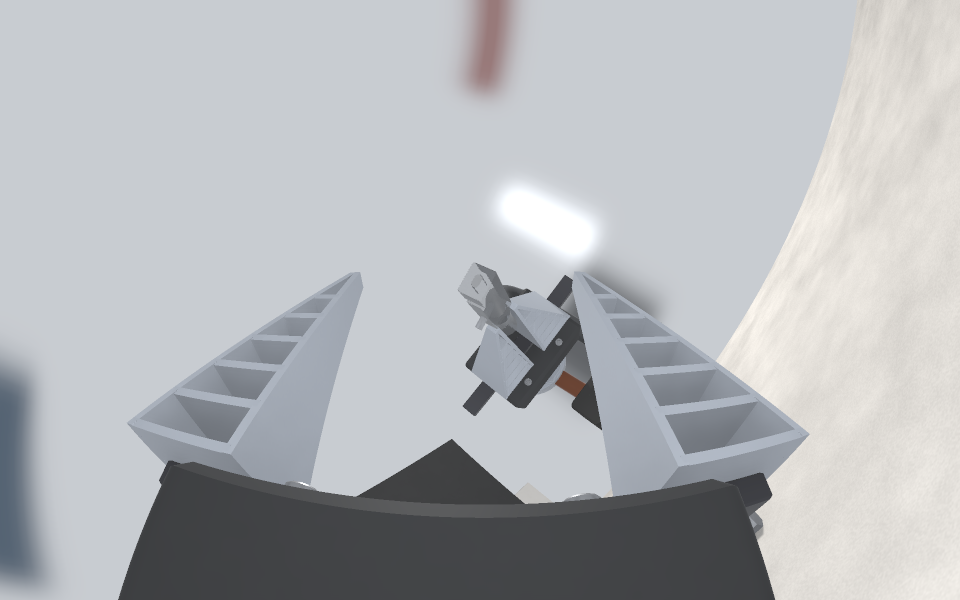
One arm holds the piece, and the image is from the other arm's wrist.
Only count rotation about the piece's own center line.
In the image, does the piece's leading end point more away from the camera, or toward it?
Toward
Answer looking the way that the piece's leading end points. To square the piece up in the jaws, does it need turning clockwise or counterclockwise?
Counterclockwise
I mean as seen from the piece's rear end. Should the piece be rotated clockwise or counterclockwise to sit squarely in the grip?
Counterclockwise
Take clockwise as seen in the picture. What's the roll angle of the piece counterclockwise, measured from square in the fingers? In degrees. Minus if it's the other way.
10
